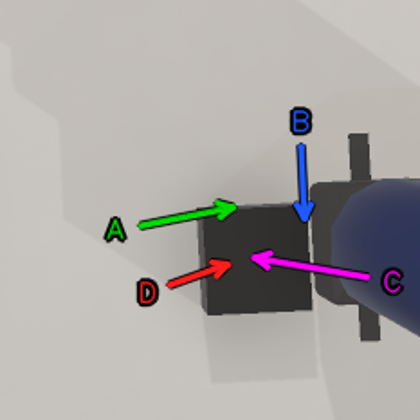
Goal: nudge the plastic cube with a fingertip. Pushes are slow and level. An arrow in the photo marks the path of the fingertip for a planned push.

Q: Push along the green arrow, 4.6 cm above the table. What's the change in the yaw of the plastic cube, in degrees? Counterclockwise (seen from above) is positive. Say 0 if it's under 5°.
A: -25
